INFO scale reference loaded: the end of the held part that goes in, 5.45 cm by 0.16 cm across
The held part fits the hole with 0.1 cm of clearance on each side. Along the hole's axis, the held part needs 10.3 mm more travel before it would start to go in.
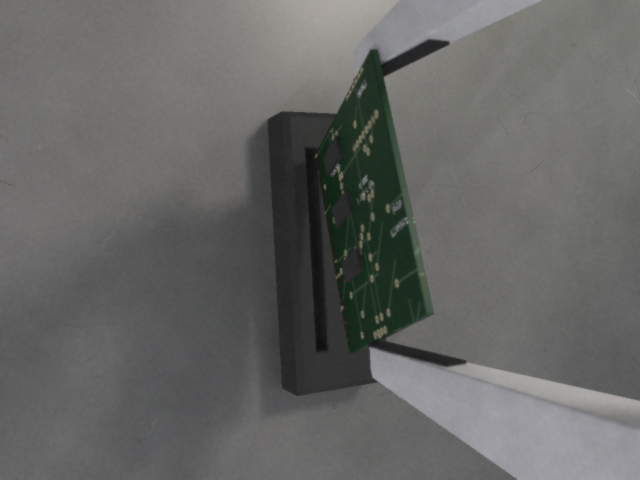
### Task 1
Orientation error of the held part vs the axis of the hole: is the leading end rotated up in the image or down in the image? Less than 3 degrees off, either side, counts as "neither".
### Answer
down

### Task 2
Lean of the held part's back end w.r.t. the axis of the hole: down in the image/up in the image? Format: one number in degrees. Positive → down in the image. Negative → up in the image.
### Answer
-17

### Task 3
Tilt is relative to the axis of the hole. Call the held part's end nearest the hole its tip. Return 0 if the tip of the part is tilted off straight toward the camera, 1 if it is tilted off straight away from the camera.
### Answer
1

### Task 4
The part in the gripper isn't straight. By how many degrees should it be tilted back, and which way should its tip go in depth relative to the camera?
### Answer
11°, tip toward the camera

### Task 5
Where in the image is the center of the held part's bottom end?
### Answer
(334, 249)

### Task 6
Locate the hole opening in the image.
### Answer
(317, 249)

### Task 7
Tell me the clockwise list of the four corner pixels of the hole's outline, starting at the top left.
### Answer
(305, 147), (317, 147), (328, 350), (316, 352)

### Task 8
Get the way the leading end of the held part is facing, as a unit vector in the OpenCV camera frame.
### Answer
[-0.24, 0.31, 0.92]

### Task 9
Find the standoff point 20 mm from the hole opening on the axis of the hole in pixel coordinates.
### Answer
(351, 249)

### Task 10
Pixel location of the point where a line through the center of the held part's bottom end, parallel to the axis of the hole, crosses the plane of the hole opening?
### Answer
(317, 249)
